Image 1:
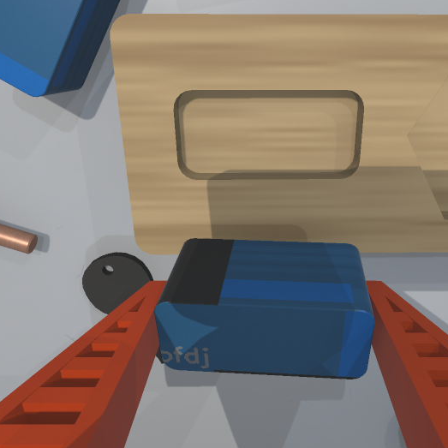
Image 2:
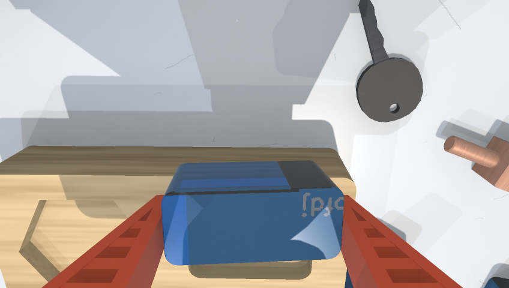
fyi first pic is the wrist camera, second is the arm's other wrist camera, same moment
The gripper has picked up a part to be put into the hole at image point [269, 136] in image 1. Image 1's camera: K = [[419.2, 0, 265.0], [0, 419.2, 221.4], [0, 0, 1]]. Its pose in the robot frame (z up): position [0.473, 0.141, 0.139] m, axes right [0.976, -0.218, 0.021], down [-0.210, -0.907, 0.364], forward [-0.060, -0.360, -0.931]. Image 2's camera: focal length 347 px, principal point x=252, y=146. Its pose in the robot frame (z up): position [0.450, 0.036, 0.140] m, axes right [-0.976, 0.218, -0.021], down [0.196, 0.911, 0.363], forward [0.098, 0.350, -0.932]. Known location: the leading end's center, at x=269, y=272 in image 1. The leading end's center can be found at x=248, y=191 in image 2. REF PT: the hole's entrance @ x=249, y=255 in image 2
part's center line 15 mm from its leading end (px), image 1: x=266, y=310
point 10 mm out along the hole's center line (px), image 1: x=270, y=143
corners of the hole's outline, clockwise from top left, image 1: x=171, y=90, x=365, y=89, x=358, y=178, x=178, y=179
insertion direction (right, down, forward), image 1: [-0.02, -0.36, 0.93]
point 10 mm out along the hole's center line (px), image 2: x=249, y=273
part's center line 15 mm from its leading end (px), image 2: x=251, y=210
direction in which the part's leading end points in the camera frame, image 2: [-0.07, -0.23, 0.97]
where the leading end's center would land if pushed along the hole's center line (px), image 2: x=249, y=176
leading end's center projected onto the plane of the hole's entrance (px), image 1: x=268, y=254
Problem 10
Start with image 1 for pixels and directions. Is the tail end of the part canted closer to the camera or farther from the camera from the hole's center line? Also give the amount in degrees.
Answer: 8° farther
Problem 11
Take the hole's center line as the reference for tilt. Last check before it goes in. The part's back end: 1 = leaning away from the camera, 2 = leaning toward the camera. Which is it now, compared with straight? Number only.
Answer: 1
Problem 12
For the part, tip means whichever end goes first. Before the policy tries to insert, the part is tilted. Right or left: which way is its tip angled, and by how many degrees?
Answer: Right, 6 degrees
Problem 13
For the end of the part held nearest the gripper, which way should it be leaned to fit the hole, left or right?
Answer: right
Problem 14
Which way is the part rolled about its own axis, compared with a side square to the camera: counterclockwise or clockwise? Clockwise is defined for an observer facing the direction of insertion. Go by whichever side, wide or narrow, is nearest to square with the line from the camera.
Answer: counterclockwise
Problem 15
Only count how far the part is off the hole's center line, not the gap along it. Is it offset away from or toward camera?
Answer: Away
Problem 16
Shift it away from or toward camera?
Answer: Toward
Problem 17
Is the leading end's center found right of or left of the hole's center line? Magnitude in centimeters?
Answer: 0.31 cm left
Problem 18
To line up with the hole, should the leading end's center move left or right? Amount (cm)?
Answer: 0.31 cm right
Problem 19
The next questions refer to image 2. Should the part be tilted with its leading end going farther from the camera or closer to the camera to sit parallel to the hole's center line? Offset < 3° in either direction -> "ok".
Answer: closer
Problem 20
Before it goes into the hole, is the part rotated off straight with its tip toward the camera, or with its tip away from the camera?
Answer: It's rotated with its tip away from the camera.
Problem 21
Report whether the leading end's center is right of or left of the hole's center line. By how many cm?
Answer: 0.16 cm left
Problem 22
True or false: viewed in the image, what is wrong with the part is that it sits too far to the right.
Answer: False
